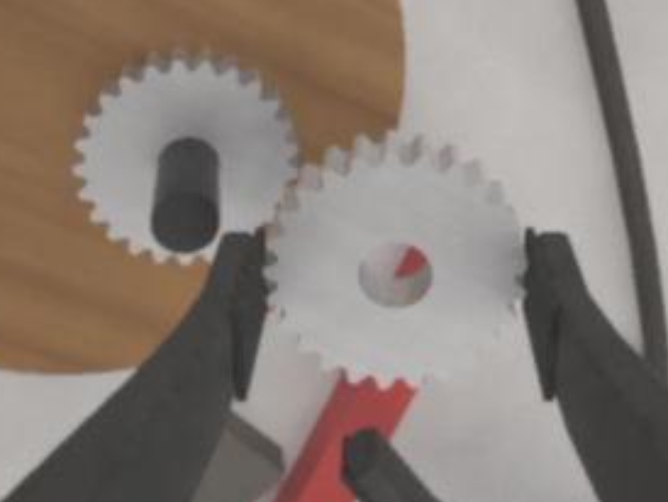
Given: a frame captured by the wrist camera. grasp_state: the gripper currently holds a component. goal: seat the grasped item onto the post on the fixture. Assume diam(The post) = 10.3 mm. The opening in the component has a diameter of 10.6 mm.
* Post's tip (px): [185, 223]
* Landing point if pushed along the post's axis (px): [388, 230]
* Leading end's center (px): [395, 247]
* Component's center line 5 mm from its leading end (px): [395, 263]

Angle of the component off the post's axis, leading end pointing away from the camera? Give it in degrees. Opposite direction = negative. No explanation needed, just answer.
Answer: 1

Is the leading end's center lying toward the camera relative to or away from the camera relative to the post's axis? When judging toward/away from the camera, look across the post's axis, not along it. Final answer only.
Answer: Away

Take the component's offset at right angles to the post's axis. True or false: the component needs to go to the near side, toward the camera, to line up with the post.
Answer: True
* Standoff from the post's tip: 6 mm
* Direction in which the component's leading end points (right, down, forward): [0.00, -0.30, 0.95]
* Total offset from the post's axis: 31 mm
